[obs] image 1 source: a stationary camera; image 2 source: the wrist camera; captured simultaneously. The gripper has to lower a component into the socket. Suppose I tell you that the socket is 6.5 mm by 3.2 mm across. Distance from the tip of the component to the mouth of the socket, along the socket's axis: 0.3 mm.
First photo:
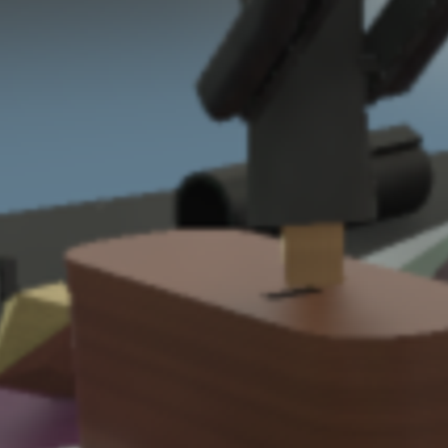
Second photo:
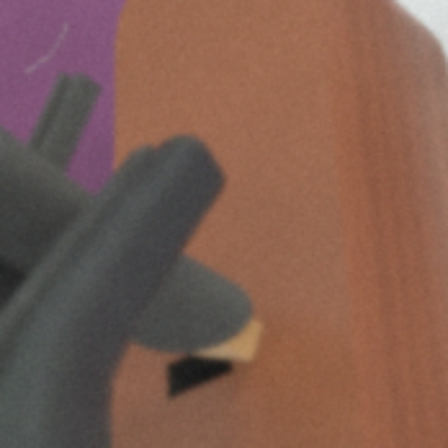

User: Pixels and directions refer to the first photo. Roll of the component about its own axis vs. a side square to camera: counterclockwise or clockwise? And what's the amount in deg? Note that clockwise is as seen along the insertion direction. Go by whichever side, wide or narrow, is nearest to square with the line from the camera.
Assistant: Unclear from this view: probably between 9° clockwise and 25° counterclockwise. I'd look again from closer, or from another side.
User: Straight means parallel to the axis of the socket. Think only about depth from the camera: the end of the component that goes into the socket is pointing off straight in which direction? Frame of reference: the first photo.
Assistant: Toward the camera
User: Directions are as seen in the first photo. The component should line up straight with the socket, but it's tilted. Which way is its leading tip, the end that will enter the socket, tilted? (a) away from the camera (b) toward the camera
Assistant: b
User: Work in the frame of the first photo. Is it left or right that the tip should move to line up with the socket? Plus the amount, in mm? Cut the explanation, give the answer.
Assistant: Left, 2.5 mm
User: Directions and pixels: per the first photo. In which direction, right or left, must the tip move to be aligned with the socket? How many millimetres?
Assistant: Left, 2.5 mm
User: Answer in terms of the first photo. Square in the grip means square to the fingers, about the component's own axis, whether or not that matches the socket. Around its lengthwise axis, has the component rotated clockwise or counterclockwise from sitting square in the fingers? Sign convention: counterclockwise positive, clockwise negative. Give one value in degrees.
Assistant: -26
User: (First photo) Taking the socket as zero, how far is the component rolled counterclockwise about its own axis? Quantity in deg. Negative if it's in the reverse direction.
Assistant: -26
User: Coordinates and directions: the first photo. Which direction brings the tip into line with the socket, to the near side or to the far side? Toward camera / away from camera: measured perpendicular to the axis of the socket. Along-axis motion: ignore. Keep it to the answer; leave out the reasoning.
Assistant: Near side
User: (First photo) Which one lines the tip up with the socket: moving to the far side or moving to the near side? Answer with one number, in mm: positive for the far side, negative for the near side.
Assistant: -2.4
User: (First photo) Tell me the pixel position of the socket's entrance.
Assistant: [291, 293]
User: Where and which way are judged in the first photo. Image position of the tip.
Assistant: [314, 285]
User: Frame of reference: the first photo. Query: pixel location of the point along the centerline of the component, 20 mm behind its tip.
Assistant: [306, 98]
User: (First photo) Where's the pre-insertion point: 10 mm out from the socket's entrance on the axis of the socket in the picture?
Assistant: [285, 200]
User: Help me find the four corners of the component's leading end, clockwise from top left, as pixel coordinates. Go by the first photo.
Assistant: [287, 284], [339, 282], [341, 285], [288, 288]
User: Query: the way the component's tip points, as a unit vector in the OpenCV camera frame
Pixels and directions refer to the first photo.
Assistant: [0.04, 0.99, 0.12]
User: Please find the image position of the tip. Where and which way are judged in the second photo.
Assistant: [229, 341]
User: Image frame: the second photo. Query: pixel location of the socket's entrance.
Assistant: [199, 368]
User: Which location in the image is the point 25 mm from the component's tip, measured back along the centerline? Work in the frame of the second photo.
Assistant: [34, 219]
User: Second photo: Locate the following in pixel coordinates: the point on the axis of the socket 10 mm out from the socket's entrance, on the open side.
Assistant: [121, 331]
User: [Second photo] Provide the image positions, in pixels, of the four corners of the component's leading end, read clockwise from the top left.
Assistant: [209, 323], [262, 328], [251, 360], [197, 354]
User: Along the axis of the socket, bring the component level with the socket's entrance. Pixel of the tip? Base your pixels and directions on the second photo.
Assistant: [231, 342]
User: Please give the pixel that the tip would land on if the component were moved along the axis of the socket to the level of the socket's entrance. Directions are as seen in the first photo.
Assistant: [314, 287]
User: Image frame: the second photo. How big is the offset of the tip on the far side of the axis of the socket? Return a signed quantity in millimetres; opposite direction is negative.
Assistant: -1.9
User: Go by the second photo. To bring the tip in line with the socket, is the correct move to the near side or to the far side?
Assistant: Far side
